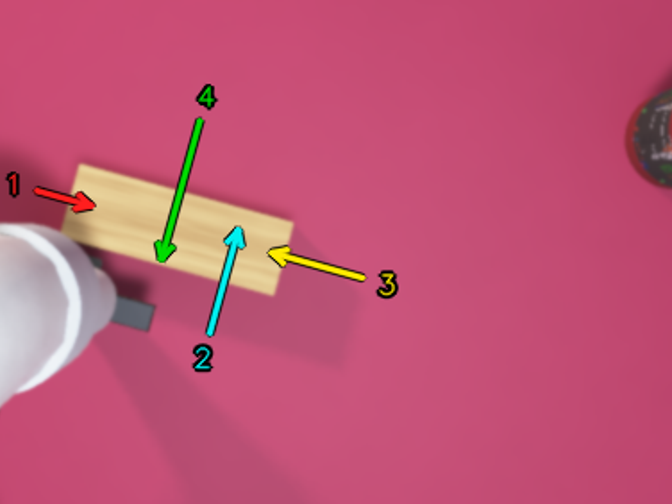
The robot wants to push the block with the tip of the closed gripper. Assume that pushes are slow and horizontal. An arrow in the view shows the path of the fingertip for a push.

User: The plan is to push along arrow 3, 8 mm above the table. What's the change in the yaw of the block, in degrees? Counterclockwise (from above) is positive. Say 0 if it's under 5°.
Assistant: 0
